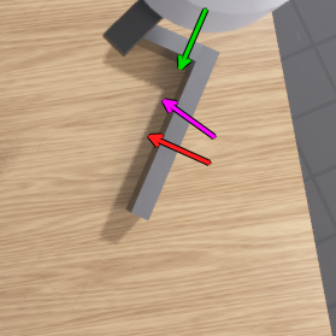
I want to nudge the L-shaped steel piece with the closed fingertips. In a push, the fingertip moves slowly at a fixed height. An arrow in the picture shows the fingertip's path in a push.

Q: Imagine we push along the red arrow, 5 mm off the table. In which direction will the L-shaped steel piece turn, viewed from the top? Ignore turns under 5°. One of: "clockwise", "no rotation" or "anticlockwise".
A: clockwise
